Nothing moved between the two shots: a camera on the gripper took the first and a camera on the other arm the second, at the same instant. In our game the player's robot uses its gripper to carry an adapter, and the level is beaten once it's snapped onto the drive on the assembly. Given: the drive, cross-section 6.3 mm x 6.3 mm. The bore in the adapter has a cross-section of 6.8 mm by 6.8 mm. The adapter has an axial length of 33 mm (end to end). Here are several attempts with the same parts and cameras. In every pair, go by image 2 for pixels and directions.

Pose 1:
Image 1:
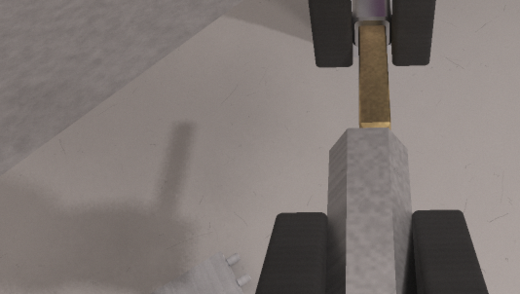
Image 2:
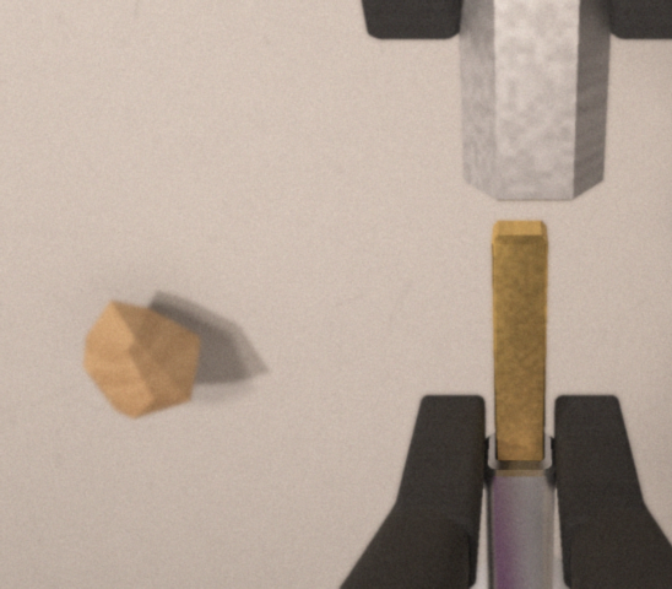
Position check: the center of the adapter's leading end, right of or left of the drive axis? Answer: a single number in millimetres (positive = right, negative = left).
1.5
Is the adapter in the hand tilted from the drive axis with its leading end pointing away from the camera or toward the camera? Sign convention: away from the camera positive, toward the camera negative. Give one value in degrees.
0.0
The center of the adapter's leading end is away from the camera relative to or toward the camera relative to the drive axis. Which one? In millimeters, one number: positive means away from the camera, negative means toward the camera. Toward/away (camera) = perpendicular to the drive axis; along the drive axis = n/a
-4.1

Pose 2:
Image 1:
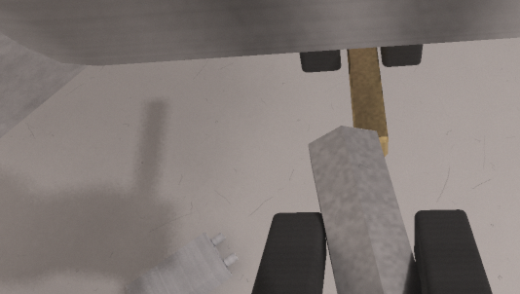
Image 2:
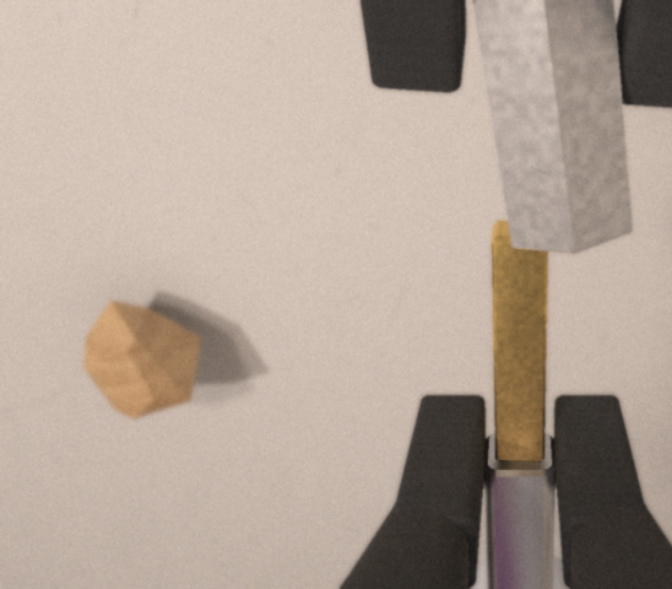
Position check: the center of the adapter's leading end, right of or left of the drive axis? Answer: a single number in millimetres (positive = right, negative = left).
5.6
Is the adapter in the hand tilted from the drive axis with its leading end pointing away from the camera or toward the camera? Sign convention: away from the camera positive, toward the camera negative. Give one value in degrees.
0.6
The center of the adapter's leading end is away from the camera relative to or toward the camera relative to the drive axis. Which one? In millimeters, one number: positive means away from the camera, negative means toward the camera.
-3.0

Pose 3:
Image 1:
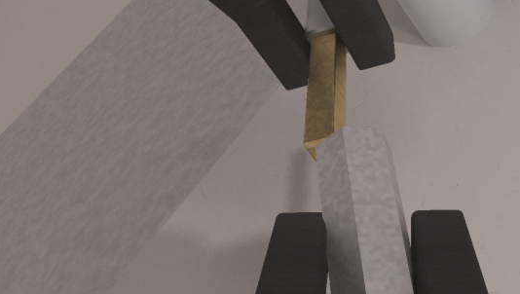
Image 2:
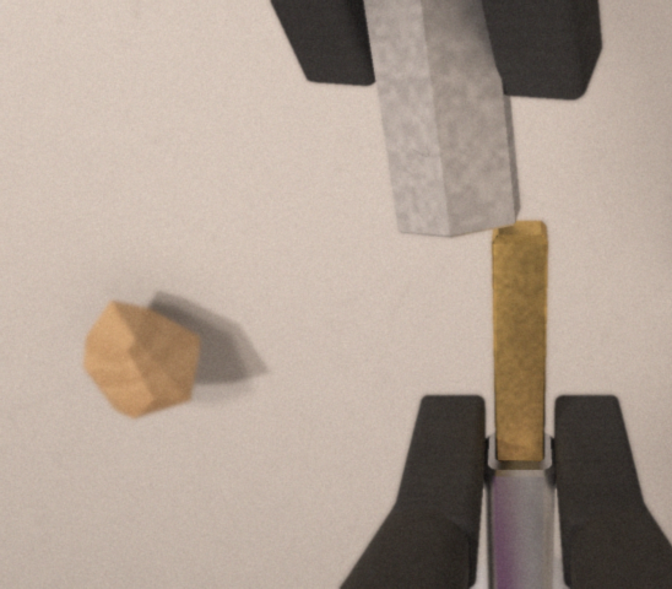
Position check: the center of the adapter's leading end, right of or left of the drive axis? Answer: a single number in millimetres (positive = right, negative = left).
-6.5
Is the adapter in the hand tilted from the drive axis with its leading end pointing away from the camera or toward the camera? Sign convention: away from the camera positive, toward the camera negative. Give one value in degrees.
-6.8
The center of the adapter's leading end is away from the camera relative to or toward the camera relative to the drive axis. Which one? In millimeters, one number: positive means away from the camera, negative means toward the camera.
-0.9

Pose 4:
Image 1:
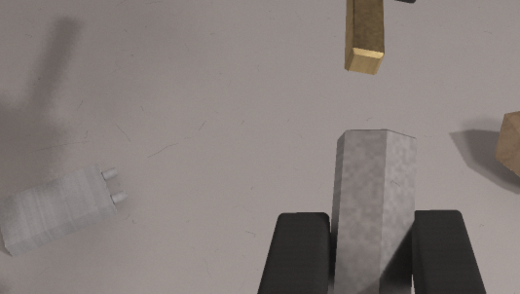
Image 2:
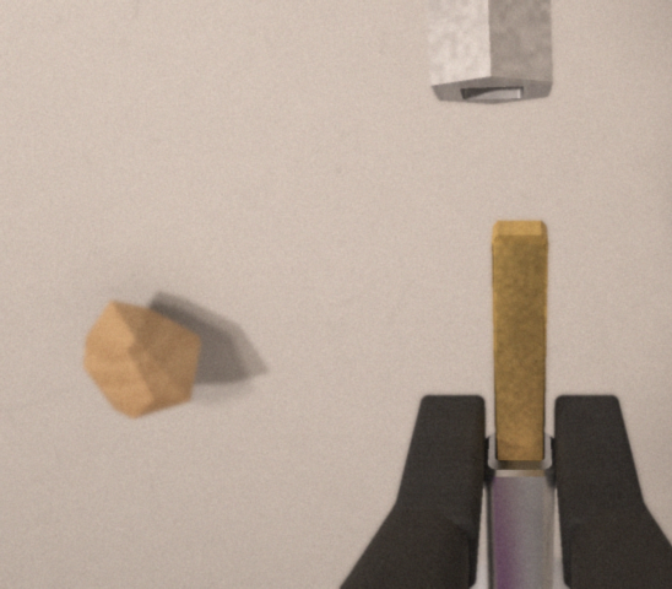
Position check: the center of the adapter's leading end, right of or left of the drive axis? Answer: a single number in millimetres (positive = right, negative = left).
-2.9
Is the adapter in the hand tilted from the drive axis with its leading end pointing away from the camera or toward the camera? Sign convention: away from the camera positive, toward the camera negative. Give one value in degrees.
-21.1
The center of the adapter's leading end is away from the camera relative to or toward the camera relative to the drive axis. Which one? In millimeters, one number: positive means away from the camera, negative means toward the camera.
2.5

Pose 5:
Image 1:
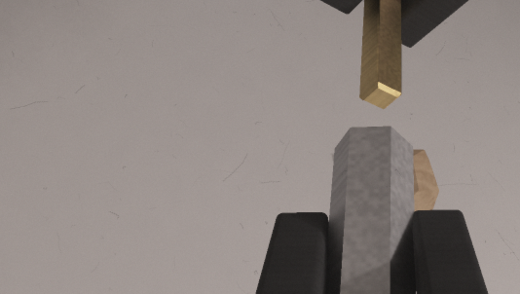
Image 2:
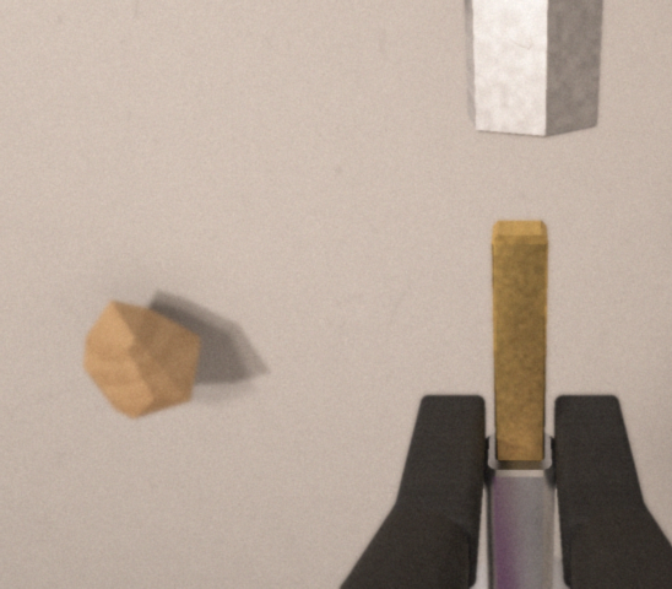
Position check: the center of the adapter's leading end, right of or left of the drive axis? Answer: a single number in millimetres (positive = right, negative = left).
1.2
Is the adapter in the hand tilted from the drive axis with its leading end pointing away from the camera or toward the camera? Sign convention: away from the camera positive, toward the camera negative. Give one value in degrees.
0.0
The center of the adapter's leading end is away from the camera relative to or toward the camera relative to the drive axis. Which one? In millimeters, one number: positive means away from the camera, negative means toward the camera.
0.2

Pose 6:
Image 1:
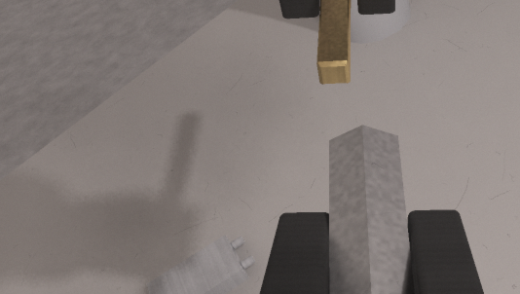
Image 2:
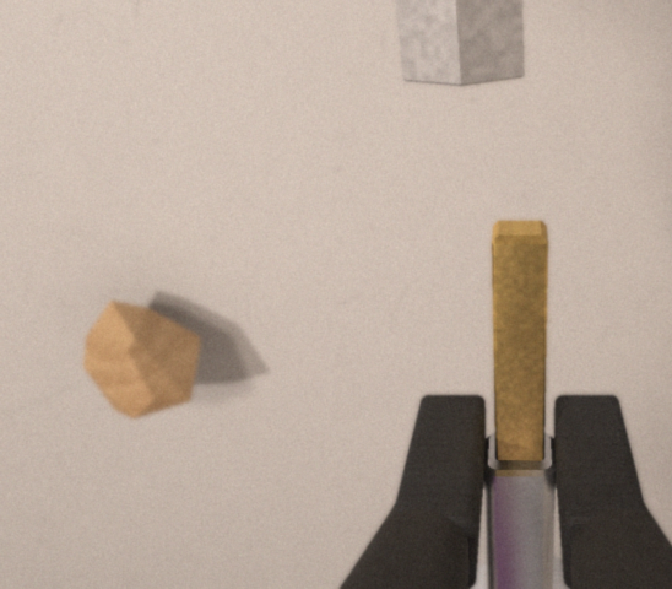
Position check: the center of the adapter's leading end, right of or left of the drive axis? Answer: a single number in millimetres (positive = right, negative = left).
-5.7
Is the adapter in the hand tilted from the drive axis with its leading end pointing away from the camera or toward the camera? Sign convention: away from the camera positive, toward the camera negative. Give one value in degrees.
0.9
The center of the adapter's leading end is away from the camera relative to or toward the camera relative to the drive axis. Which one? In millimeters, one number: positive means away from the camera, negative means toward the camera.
4.1
